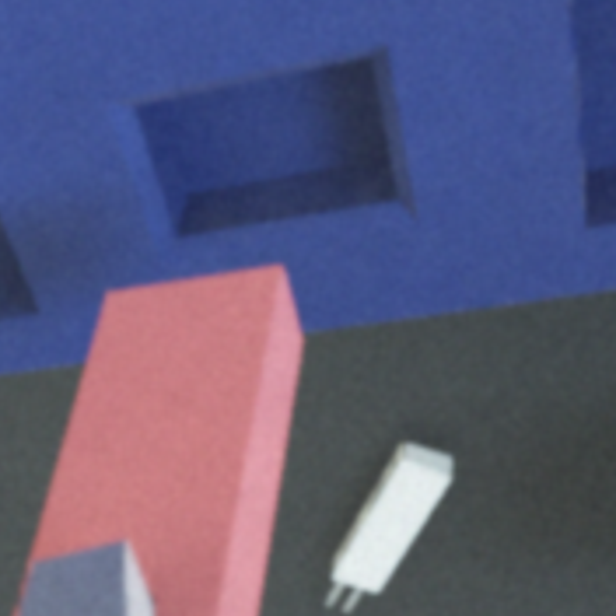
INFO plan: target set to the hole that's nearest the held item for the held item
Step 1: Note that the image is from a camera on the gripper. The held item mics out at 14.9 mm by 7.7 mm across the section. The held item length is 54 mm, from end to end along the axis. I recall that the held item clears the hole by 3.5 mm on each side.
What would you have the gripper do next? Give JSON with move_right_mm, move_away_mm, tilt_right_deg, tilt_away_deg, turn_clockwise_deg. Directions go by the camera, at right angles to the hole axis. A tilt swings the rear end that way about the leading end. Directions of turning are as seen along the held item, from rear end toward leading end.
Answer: {"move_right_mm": 2.3, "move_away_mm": -0.2, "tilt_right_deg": 0, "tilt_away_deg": 0, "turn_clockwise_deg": 0}
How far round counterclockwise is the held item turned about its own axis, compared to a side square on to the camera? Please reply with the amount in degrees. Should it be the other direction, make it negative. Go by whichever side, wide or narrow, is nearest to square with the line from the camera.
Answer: 25.2
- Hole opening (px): [264, 164]
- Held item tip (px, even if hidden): [205, 313]
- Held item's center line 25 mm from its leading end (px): [156, 531]
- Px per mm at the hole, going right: 10.9
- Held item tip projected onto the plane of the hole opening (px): [239, 161]
